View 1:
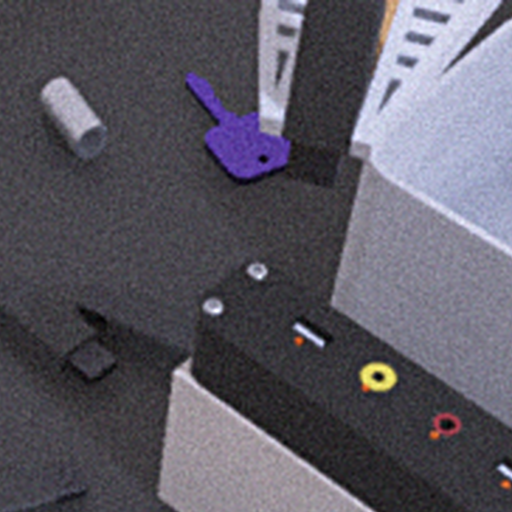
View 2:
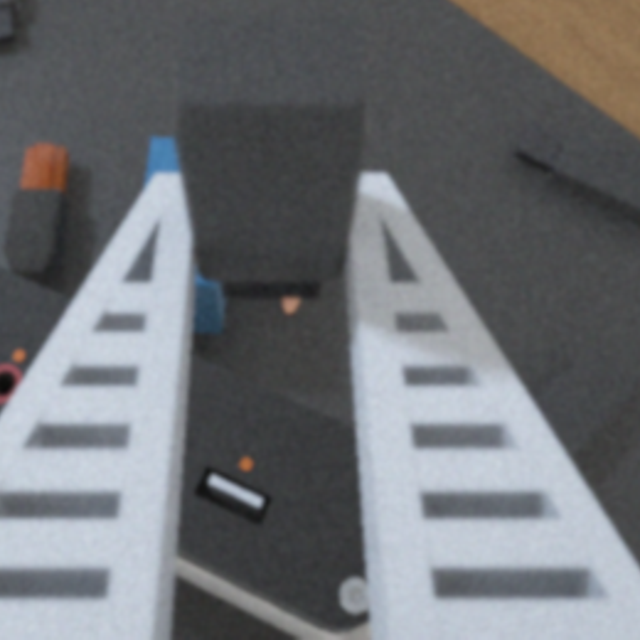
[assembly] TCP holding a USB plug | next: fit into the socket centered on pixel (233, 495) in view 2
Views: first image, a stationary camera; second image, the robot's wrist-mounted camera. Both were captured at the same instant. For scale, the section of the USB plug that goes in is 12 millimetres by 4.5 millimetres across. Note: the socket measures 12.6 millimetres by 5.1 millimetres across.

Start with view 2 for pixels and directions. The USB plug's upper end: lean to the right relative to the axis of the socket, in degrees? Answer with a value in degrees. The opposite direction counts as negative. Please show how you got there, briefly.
Leading end at (270,281)
30 mm back along its center line: (270,171)
If it were straight, that would be at (270,171)
The difference has a component of 0.0 px to the right
At about 10.34 px/mm, that's 0.0 / 10.34 = 0.0 mm
Its upper end leans asin(0.0 / 30) = 0° that way
Answer: 0
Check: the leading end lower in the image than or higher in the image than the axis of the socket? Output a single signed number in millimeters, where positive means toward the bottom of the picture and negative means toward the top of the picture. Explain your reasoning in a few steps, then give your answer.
Leading end at (270,281), socket at (233,495)
Gap along the axis ≈ 61.8 mm
Pushed straight in, it lands at (270,403)
Its miss has a component of 91.8 px toward the top of the picture
Scale that way ≈ 6.13 px/mm
Offset = 91.8 / 6.13 = 15.0 mm
Answer: -15.0
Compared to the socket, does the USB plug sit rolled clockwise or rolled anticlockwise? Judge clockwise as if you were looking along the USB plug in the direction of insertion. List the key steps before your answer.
Across its leading end, its midline runs from (222,281) to (319,281)
Matched to the socket, that would run from (226,263) to (315,300)
So it's rolled about 24° anticlockwise
Answer: anticlockwise
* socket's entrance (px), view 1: (311,330)
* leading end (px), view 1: (310,177)
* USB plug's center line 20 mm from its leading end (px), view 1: (325,104)
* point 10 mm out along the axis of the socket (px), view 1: (317,303)
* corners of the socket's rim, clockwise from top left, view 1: (287,323), (300,313), (335,338), (323,348)
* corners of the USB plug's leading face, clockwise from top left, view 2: (222,264), (318,264), (319,299), (221,299)
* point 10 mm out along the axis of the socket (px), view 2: (231,485)
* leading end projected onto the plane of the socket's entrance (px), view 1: (273,364)
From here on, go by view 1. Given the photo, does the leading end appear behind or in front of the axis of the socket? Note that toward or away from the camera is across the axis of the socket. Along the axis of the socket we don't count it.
in front
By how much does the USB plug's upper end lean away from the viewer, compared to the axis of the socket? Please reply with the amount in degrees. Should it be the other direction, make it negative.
0
